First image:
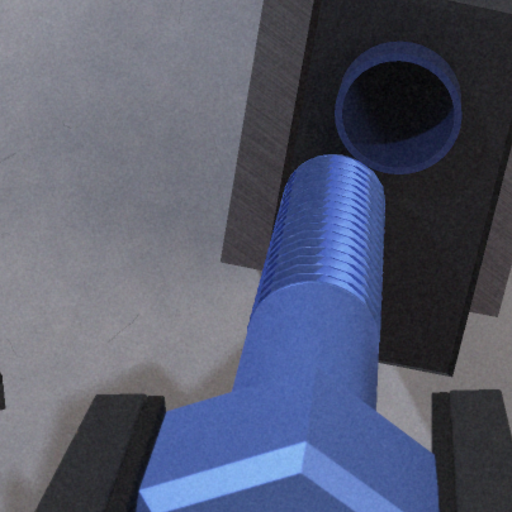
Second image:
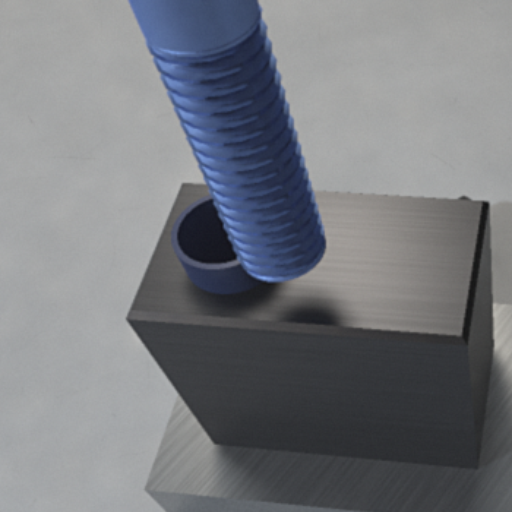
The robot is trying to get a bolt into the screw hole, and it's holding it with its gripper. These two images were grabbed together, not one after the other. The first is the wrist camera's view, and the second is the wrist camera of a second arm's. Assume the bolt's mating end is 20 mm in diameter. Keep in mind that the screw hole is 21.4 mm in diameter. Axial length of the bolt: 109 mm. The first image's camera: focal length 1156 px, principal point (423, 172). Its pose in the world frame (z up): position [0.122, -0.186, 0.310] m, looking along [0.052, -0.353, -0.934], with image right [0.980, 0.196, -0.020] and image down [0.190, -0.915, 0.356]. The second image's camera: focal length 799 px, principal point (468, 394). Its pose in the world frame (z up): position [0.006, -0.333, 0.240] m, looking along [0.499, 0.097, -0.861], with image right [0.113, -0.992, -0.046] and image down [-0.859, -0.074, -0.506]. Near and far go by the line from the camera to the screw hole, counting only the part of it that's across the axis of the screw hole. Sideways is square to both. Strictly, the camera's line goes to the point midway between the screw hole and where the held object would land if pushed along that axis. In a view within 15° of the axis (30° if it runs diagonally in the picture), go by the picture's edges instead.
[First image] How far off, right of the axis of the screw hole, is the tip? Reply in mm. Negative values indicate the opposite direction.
-9.0
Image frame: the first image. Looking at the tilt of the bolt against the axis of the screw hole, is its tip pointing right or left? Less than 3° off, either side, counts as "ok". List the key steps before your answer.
Tip at (333, 200)
50 mm back along its center line: (315, 324)
If it were straight, that would be at (303, 324)
The difference has a component of 11.9 px right
At about 6.61 px/mm, that's 11.9 / 6.61 = 1.8 mm
Its tail end leans asin(1.8 / 50) = 2° that way, so its tip points left
Answer: ok
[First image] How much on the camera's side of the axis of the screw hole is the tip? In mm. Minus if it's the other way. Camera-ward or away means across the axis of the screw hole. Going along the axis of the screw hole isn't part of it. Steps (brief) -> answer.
The first image: tip at (333, 200), screw hole at (398, 115)
The second image: tip at (283, 250), screw hole at (222, 228)
Let g be the gap along the axis, d the offset away from the first image's camera, and s the offset to the right in the first image
s ≈ -9.0 mm
In the first image it looks 17.8 mm out along the axis: 0.31 g + 0.95 d + 0.06 s = 17.8
In the second image it looks -9.0 mm out along the axis: 0.72 g - 0.38 d + 0.58 s = -9.0
Solving: g = 4.2 mm, d = 17.9 mm
Answer: -17.9
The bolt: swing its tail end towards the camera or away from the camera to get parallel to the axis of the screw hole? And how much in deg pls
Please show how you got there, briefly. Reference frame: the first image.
If it were straight, the bolt would be seen about 23° from end-on
It's seen about 22° from end-on
Its tail end leans 23 - 22 = 1° towards the camera, so its tip points away from the camera
Answer: away, 1°
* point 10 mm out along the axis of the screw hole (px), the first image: (395, 132)
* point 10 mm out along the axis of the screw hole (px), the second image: (208, 198)
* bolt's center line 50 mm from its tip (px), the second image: (211, 46)
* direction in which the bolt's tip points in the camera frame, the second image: [0.05, 0.54, 0.84]
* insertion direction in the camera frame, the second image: [0.05, 0.51, 0.86]
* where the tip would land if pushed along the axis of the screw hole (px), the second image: (288, 262)
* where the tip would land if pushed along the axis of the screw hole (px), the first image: (335, 191)
